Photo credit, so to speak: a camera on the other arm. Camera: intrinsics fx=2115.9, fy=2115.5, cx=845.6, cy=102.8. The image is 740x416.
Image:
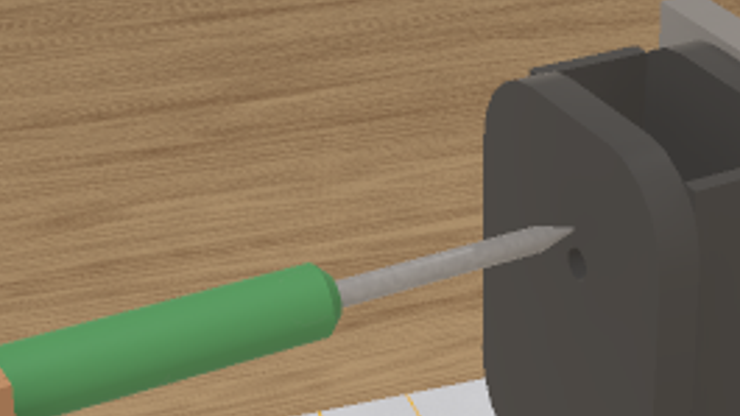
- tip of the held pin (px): [572, 229]
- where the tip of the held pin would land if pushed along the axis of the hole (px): [579, 227]
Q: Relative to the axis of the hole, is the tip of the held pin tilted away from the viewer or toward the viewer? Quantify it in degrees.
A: toward, 1°
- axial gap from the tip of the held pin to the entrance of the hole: 1 mm
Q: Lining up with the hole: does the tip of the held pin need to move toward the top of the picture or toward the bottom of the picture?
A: down
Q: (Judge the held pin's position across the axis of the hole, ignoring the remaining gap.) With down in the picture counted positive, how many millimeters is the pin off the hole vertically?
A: -5 mm
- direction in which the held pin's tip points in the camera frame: [0.80, -0.21, 0.56]
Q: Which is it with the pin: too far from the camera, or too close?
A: Too close to the camera, 4 mm.
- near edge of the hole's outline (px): [584, 261]
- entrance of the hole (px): [577, 263]
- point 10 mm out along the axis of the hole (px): [517, 280]
